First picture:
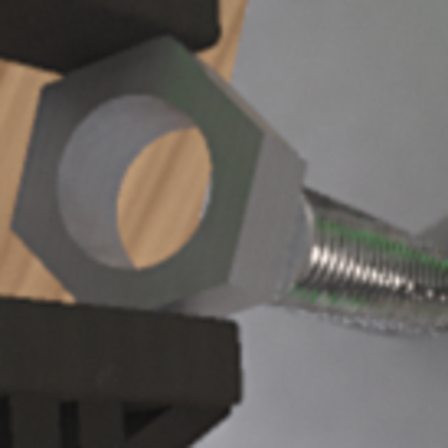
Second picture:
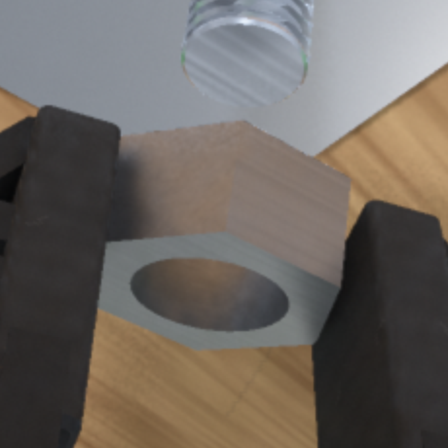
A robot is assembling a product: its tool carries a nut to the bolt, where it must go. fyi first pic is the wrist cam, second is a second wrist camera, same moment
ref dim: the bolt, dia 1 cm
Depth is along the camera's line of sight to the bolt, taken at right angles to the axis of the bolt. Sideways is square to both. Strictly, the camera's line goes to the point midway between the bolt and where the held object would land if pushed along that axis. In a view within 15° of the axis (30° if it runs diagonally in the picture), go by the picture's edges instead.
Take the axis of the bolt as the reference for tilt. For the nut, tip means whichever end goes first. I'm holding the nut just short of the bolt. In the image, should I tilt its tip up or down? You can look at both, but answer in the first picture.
Up
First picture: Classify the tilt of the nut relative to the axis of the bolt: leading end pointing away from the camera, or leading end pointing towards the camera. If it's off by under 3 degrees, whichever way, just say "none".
Away
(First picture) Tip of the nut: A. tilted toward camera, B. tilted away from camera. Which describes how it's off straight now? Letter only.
B
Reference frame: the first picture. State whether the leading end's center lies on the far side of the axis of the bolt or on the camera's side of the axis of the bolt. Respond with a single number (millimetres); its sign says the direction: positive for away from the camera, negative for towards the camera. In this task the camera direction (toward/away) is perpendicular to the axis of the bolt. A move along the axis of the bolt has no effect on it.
-0.6
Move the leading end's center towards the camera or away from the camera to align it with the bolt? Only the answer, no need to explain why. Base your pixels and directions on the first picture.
Away
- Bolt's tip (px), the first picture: (255, 236)
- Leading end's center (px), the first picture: (187, 208)
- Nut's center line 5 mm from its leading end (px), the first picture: (156, 193)
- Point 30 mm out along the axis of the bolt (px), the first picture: (6, 150)
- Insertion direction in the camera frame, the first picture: [0.44, -0.05, 0.90]
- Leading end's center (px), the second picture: (226, 188)
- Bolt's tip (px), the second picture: (244, 67)
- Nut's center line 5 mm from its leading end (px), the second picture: (216, 250)
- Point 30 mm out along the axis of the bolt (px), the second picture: (200, 425)
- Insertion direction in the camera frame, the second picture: [0.10, -0.78, 0.62]
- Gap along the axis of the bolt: 11.2 mm
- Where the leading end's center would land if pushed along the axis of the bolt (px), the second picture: (240, 72)
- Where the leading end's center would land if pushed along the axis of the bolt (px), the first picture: (263, 235)
